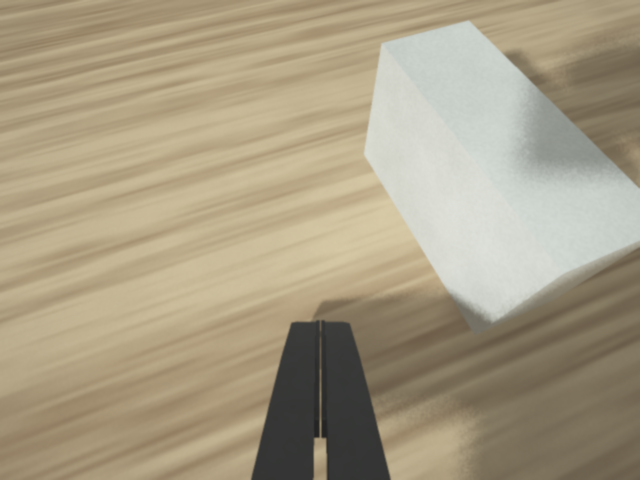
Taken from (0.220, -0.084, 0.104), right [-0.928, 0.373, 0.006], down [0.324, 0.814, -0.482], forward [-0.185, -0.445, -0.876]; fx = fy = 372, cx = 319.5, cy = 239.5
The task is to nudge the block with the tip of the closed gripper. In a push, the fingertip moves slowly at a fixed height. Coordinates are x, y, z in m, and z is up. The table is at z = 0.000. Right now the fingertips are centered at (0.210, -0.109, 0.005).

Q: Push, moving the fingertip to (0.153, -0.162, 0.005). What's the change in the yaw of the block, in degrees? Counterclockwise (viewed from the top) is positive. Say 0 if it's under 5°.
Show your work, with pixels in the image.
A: The push goes from (320, 328) to (411, 135).
In the image, it goes mostly up.
The center of mass is at (471, 178). Projected to the push's height, it's at (452, 211).
The push's line passes left of the center of mass.
Pushing up, left of the center of mass, turns it clockwise.
Answer: -19

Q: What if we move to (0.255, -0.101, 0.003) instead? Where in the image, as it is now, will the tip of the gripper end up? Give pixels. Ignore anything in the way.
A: (159, 431)

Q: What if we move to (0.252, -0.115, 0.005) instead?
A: (159, 370)
